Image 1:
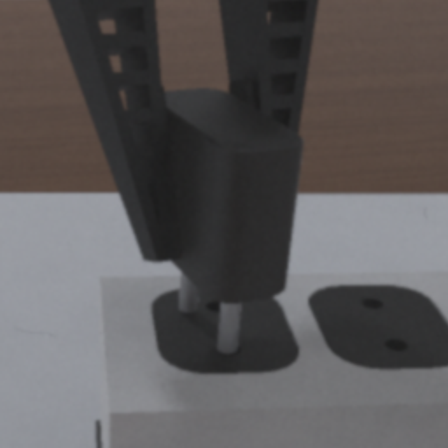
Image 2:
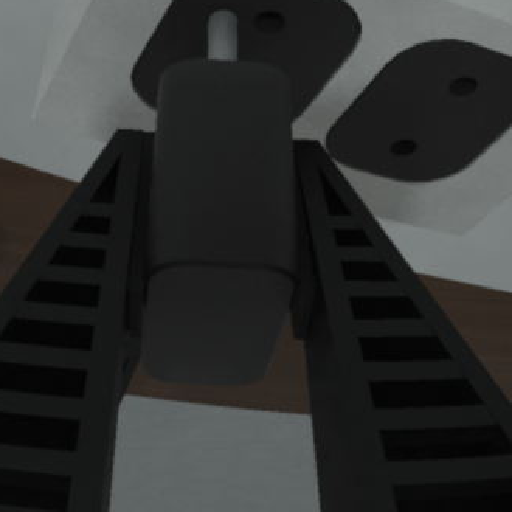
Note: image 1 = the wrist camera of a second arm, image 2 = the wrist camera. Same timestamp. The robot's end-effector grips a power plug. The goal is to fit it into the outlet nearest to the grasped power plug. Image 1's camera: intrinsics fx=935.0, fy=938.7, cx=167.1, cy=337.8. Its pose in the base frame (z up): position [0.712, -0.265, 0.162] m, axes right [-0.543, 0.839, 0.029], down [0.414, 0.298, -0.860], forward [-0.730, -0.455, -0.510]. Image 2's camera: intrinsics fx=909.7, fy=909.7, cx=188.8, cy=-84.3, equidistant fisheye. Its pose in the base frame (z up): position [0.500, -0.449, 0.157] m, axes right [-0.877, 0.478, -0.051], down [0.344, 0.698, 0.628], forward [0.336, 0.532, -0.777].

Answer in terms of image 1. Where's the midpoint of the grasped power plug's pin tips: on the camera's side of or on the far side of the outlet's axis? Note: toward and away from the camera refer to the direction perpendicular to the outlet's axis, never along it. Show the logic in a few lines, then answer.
Image 1: tip at [206, 329], outlet at [222, 327]
Image 2: tip at [218, 58], outlet at [242, 59]
Let g be the gap along the axis, d the offset away from image 1's camera, and s the offset to the right in image 1
s ≈ -3.5 mm
In image 1 it looks -0.8 mm out along the axis: 0.87 g + 0.5 d = -0.8
In image 2 it looks -0.1 mm out along the axis: 0.74 g - 0.55 d + 0.38 s = -0.1
Solving: g = 0.2 mm, d = -2.0 mm
Answer: camera's side
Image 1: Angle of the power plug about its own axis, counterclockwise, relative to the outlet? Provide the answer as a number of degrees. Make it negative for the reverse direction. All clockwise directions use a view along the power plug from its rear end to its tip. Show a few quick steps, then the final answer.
Across its tip, its midline runs from [198, 331] to [215, 327]
Matched to the outlet, that would run from [197, 329] to [216, 329]
So it's rolled about 20° counterclockwise
Answer: 20
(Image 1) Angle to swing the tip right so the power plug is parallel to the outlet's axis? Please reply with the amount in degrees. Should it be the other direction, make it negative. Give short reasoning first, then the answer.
Tip at [206, 329]
30 mm back along its center line: [216, 203]
If it were straight, that would be at [214, 203]
The difference has a component of 2.5 px right
At about 4.83 px/mm, that's 2.5 / 4.83 = 0.5 mm
Its rear end leans asin(0.5 / 30) = 1° that way, so its tip points left
Answer: 1
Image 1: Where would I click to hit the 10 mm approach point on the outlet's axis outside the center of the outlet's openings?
[225, 287]
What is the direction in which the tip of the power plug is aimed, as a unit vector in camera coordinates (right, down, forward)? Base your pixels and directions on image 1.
[-0.05, 0.86, 0.51]
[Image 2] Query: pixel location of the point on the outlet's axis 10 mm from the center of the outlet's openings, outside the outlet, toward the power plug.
[242, 107]
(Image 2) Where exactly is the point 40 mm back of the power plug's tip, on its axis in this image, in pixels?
[213, 277]
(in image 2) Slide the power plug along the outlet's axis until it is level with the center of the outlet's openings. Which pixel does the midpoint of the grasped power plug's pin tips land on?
[218, 57]
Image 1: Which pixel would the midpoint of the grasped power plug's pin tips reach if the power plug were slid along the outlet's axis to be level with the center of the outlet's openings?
[206, 330]
